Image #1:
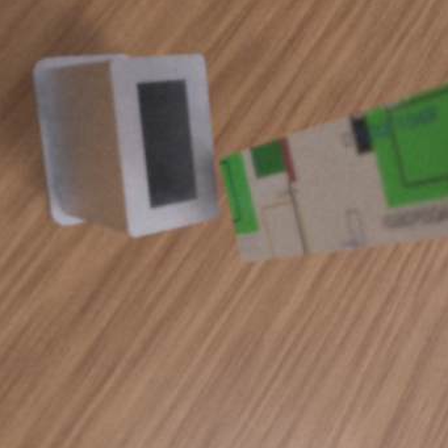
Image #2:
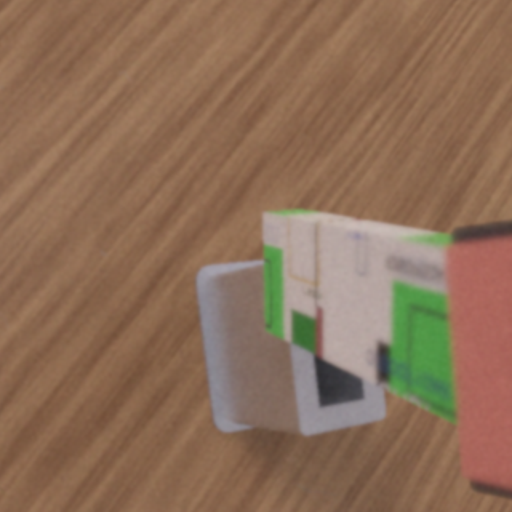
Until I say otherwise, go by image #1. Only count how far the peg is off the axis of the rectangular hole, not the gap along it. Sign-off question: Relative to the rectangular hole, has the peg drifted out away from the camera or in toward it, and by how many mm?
Out away from the camera, 14 mm
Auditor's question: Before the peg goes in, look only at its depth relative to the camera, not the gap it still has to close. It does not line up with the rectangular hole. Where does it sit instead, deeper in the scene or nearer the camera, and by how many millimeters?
Deeper in the scene, 14 mm
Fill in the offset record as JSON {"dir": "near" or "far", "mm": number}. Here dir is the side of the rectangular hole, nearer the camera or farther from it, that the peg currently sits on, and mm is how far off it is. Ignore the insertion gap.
{"dir": "far", "mm": 14}
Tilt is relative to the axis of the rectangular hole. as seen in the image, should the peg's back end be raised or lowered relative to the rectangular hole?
it should be lowered.
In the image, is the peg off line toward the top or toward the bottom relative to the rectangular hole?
Toward the bottom
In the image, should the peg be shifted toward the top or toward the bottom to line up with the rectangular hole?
Toward the top
